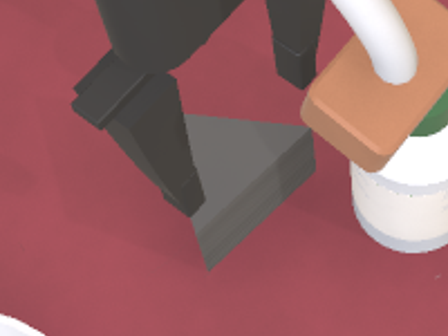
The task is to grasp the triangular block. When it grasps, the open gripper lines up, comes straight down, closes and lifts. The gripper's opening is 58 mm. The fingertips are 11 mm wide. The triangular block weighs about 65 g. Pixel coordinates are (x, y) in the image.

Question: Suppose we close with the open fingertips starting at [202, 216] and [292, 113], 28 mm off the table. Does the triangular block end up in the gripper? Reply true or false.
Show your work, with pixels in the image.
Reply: Way in: a finger hits the triangular block at [207, 210].
Answer: false
